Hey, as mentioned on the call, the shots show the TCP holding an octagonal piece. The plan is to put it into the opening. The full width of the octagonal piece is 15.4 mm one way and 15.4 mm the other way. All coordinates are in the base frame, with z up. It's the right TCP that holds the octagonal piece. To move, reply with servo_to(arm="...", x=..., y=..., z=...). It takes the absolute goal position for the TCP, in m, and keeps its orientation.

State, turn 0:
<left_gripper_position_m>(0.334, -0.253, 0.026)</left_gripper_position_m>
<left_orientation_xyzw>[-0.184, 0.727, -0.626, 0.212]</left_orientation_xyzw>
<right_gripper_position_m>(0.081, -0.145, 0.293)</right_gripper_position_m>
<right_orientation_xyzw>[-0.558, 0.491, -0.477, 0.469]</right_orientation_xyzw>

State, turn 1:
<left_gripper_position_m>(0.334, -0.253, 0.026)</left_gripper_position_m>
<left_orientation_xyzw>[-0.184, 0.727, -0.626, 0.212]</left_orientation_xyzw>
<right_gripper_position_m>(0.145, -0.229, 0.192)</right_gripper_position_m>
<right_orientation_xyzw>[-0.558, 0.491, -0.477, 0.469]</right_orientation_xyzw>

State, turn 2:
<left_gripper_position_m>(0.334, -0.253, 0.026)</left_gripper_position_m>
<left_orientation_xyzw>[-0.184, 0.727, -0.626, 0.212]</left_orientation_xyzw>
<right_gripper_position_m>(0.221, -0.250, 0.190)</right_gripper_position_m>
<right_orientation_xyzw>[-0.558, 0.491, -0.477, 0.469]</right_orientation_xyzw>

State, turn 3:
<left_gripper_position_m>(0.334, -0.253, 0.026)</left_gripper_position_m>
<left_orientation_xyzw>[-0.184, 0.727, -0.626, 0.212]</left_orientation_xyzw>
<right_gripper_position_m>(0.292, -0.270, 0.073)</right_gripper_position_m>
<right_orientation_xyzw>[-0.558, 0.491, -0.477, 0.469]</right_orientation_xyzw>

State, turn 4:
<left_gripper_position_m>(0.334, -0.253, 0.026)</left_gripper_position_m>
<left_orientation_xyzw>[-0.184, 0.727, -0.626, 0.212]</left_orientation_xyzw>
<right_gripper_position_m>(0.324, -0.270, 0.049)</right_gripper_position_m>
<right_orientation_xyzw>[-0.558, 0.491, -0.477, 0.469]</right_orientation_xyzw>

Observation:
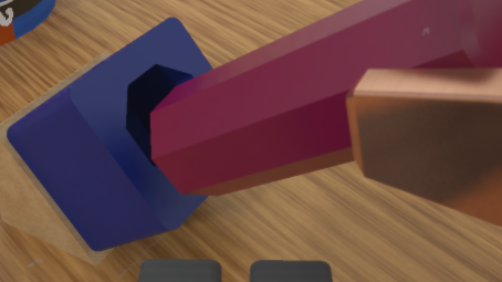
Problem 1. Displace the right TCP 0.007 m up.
servo_to(arm="right", x=0.324, y=-0.270, z=0.056)
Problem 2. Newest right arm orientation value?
[-0.558, 0.491, -0.477, 0.469]
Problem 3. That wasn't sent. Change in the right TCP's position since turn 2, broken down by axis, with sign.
(0.103, -0.020, -0.141)
